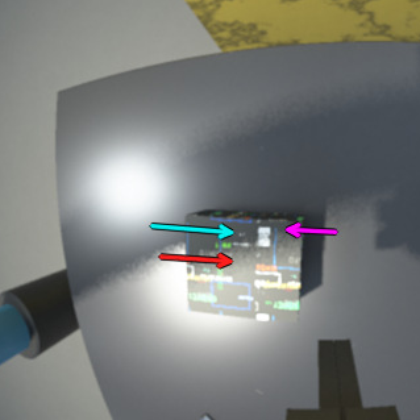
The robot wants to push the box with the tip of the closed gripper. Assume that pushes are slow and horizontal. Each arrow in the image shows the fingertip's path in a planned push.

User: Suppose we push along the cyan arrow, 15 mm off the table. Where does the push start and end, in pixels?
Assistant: From (152, 226) to (231, 232)

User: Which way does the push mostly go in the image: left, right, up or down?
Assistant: right

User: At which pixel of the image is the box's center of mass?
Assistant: (247, 261)

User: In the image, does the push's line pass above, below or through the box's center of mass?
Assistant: Above it

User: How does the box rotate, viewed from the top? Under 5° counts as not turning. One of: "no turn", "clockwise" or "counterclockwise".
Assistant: clockwise
